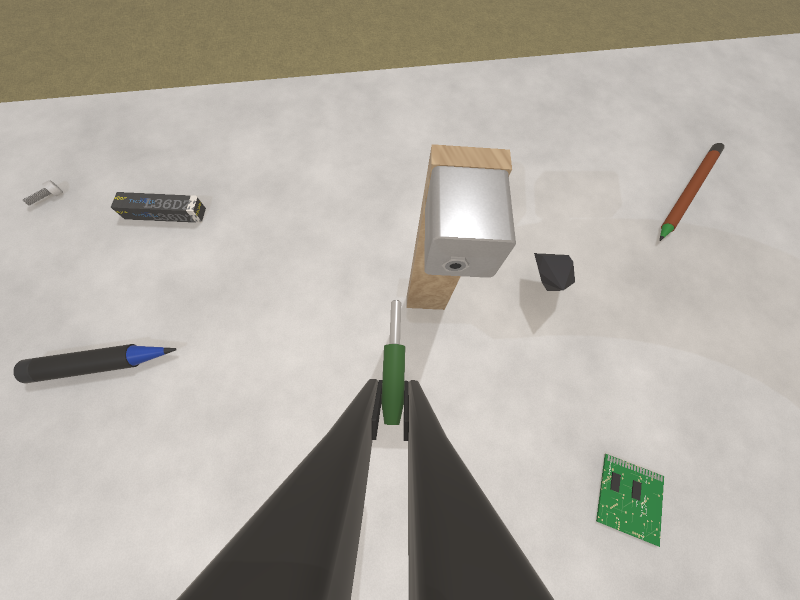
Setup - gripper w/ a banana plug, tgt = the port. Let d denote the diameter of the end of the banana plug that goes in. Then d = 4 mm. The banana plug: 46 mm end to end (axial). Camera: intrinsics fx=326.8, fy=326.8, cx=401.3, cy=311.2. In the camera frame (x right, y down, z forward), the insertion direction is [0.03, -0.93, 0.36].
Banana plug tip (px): (396, 301)
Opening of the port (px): (455, 266)
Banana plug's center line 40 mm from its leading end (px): (392, 408)
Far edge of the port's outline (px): (454, 268)
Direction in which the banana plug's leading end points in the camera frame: [0.03, -0.95, 0.32]
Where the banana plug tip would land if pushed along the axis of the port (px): (397, 271)
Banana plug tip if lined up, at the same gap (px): (456, 296)
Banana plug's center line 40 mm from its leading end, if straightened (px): (391, 407)
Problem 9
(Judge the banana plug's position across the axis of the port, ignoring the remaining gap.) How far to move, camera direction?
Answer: 5 mm toward the camera.
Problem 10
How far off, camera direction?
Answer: 5 mm too far from the camera.
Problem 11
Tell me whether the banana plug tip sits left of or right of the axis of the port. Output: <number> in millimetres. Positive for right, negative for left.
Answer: -23
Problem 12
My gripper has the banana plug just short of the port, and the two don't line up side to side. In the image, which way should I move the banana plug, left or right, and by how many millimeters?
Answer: Right, 23 mm
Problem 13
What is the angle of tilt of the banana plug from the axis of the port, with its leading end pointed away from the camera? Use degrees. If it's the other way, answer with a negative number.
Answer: -2
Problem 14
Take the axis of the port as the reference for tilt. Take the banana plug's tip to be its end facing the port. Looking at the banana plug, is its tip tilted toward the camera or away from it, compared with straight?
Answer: toward
